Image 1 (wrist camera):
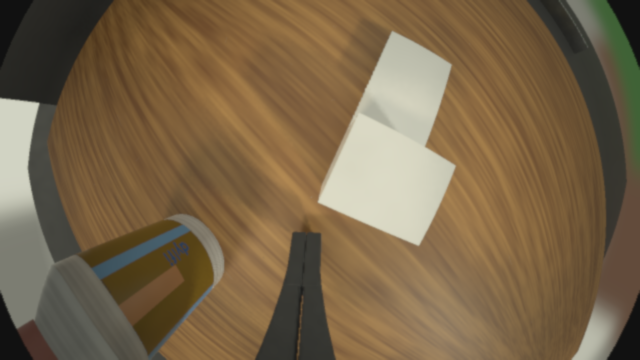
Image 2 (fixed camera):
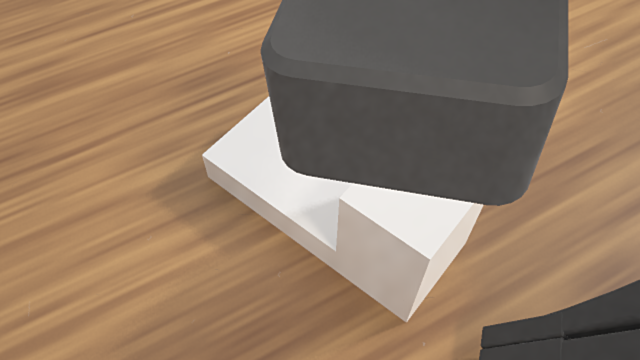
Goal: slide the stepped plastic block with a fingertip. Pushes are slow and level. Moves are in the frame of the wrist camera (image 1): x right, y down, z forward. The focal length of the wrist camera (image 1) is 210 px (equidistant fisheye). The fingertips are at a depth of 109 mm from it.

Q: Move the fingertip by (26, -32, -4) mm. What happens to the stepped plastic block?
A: It slides along with almost no turn.

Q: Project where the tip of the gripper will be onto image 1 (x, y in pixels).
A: (357, 178)

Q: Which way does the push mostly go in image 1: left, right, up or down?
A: up
